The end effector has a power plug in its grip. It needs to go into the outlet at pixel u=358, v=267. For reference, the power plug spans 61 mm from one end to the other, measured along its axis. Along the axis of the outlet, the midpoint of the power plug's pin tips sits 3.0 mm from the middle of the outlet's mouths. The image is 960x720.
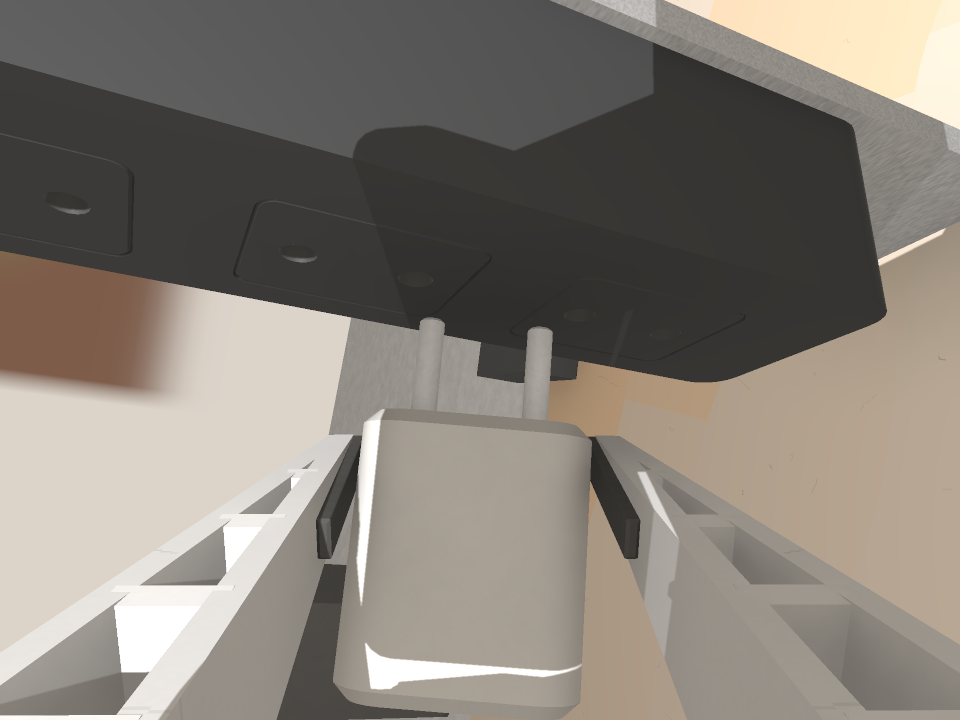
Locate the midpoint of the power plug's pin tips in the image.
(486, 324)

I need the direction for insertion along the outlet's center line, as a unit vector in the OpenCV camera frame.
[0.02, -0.94, 0.34]

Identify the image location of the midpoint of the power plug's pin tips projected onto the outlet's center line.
(357, 284)

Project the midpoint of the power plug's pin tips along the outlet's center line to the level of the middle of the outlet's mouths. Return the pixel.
(487, 309)

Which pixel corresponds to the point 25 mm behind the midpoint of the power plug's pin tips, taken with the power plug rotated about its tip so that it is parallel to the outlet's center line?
(483, 465)

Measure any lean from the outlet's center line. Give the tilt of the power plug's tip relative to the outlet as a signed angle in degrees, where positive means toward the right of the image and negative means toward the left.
+3°

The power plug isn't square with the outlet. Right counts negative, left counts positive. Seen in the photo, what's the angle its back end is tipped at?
3°

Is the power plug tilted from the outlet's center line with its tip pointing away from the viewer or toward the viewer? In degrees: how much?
6° toward

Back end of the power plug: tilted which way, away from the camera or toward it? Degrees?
Away from the camera, 6°

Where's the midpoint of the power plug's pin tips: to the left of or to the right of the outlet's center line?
Right

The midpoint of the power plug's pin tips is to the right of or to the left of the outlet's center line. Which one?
Right

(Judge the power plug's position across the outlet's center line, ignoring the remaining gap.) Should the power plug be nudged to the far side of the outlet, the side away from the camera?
No

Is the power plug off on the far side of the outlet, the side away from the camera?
Yes

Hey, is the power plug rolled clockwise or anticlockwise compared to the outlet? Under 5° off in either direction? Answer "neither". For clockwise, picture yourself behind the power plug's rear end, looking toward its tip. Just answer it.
Anticlockwise
